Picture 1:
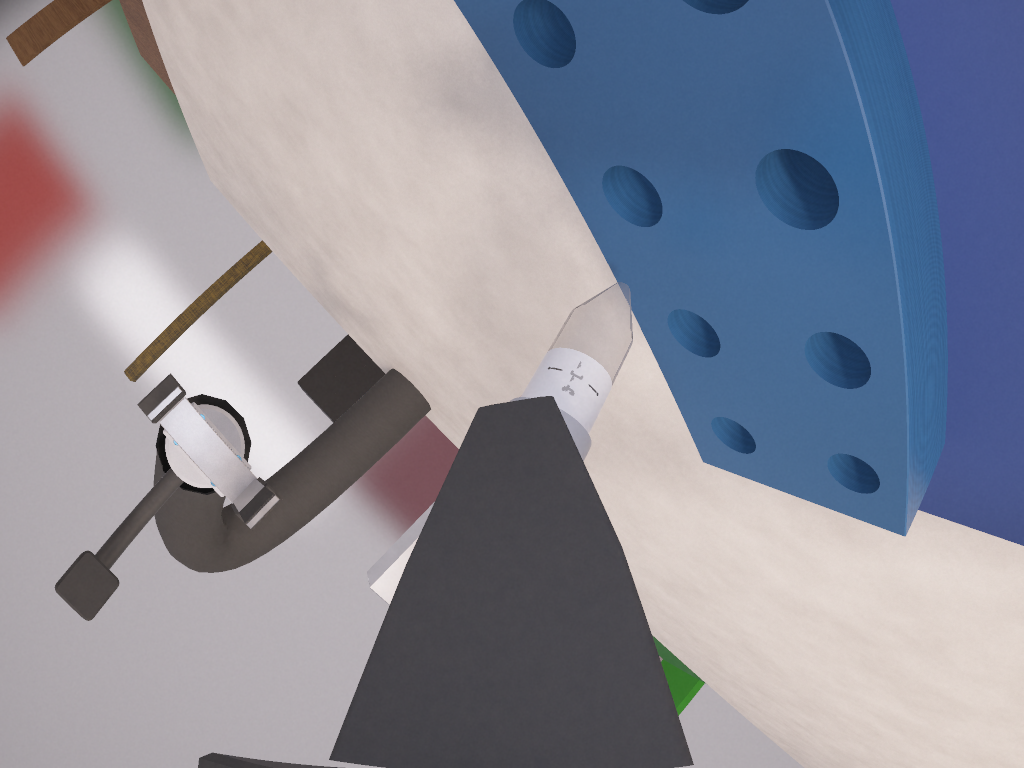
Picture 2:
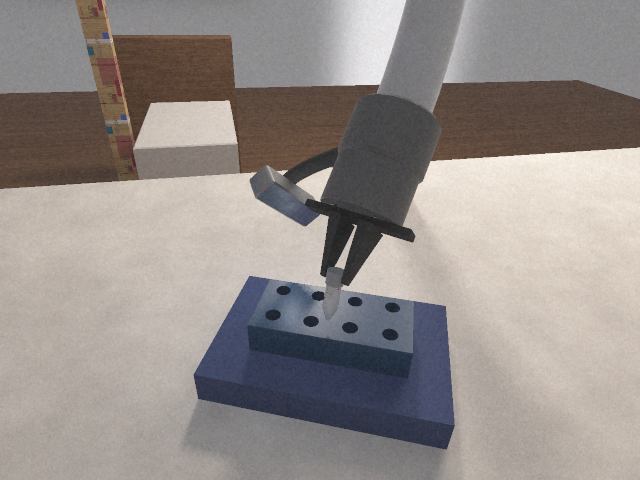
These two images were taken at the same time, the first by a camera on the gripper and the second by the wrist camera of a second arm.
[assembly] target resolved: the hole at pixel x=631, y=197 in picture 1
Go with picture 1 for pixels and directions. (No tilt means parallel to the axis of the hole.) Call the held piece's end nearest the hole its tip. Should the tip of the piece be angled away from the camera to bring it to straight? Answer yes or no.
no
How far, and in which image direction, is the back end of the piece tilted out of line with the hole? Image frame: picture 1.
11° to the right
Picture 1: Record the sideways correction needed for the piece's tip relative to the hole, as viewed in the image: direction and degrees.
Right, 11°
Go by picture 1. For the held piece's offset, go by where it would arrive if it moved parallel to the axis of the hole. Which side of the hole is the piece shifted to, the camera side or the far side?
The far side, 10 mm.
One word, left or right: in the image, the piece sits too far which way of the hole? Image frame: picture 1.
right
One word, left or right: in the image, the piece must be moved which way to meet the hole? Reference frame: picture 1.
left
